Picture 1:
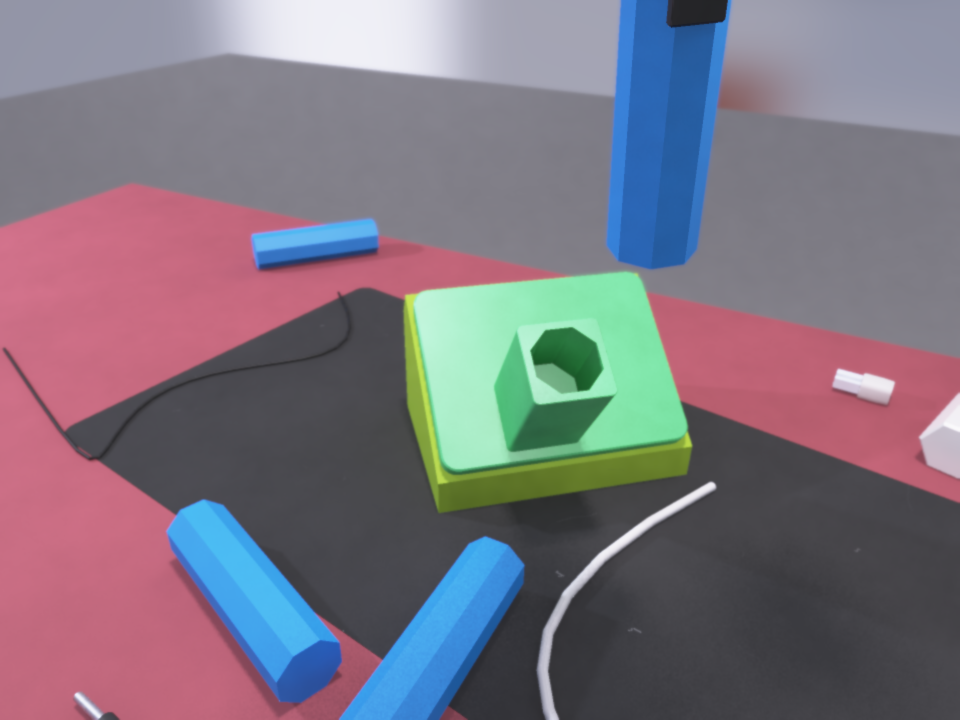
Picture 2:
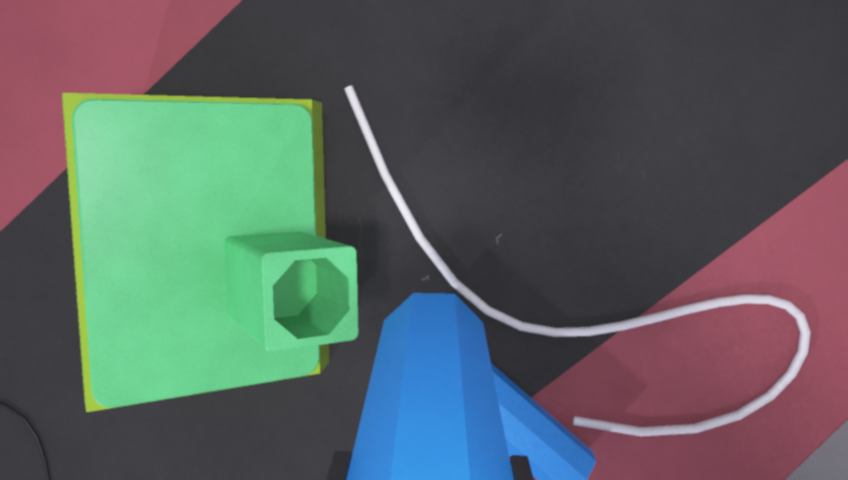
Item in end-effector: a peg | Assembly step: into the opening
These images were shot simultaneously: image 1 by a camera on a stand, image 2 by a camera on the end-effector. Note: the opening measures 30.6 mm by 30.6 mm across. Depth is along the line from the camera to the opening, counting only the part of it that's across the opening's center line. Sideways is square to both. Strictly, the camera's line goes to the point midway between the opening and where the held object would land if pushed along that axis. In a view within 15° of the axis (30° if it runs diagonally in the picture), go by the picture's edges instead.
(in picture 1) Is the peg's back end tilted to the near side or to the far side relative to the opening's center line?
Far side
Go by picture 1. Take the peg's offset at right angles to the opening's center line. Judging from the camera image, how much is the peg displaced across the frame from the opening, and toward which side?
5.1 mm toward the right
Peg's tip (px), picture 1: [651, 247]
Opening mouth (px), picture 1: [567, 359]
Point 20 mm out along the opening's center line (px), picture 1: [579, 338]
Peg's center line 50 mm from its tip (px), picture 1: [666, 91]
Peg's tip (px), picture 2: [433, 340]
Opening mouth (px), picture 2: [312, 298]
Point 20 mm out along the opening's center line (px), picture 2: [330, 308]
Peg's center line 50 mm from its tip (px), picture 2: [431, 427]
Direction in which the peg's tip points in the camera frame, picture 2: [0.02, -0.21, 0.98]
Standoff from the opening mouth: 90.7 mm
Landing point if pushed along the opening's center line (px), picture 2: [319, 286]
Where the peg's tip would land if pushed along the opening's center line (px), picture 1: [578, 364]
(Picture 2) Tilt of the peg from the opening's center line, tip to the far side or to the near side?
Far side
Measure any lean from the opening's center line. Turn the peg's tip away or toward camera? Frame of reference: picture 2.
toward
